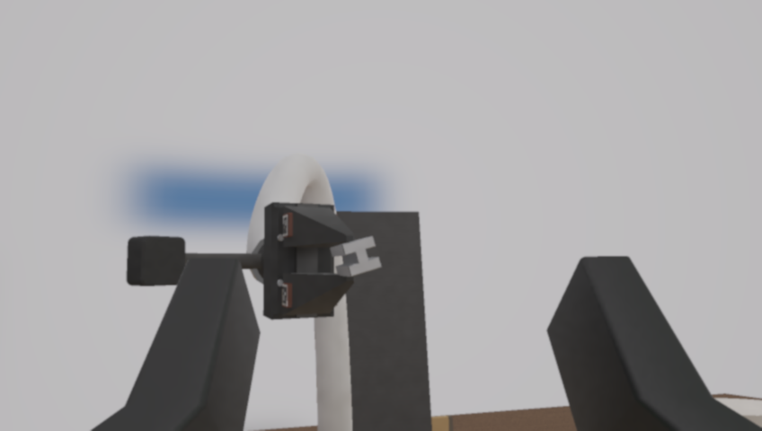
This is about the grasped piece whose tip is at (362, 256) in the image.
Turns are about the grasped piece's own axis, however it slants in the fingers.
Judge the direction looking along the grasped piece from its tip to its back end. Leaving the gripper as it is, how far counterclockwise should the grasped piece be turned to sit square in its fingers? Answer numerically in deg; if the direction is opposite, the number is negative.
-16
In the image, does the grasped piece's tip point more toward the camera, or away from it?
Toward
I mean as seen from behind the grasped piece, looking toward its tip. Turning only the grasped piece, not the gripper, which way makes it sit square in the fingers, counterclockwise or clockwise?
Counterclockwise
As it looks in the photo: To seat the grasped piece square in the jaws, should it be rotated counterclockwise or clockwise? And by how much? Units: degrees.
Clockwise, 16°
